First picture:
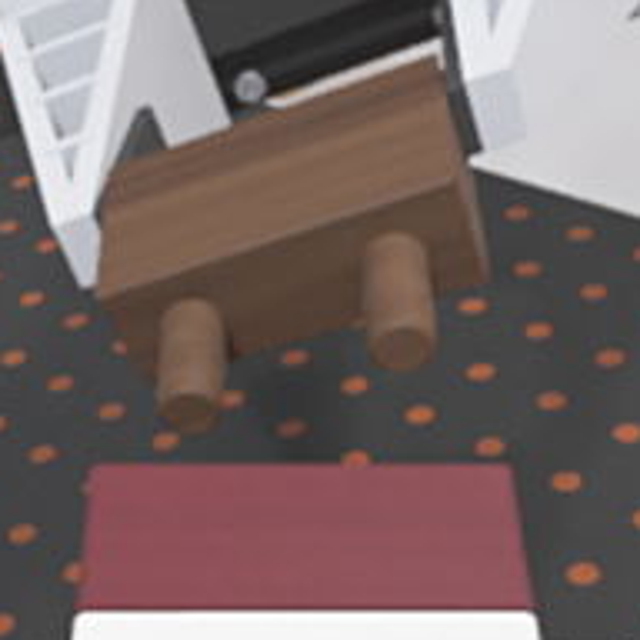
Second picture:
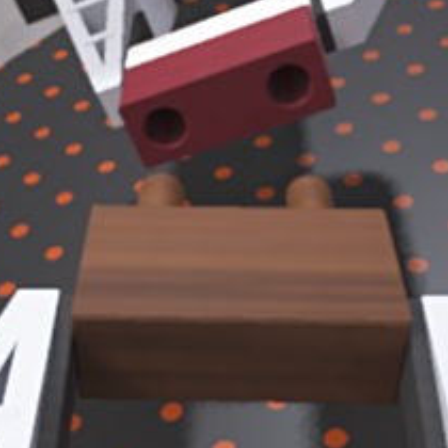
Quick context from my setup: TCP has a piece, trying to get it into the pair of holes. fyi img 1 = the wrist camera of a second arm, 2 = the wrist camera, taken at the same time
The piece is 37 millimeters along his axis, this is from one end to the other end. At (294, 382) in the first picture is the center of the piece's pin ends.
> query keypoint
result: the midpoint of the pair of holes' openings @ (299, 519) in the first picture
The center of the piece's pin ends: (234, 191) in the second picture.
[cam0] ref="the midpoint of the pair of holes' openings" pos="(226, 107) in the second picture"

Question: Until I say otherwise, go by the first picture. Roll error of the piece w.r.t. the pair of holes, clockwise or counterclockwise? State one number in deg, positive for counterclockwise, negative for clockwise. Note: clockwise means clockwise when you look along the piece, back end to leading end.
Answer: -21
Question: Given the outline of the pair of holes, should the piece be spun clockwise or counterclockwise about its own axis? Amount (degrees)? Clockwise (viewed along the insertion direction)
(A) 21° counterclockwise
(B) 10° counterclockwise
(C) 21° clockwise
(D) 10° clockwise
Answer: A
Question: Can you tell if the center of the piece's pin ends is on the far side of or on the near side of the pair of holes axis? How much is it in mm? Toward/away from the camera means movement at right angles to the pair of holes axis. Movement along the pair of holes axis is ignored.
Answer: far side, 3 mm
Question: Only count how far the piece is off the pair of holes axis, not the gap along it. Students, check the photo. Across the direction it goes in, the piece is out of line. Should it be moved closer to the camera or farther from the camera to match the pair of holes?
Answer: Closer
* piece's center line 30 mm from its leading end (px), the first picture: (288, 199)
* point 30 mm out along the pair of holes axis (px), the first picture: (292, 296)
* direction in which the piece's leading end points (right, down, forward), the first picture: [0.00, 0.77, -0.64]
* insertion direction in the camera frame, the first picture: [0.00, 0.77, -0.64]
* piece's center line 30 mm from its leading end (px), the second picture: (238, 322)
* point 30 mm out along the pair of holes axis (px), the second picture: (228, 206)
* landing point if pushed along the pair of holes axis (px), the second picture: (233, 123)
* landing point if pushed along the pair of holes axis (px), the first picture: (298, 545)
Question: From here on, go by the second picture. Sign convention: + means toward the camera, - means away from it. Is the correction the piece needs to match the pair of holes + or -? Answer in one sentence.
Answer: The correction is +.
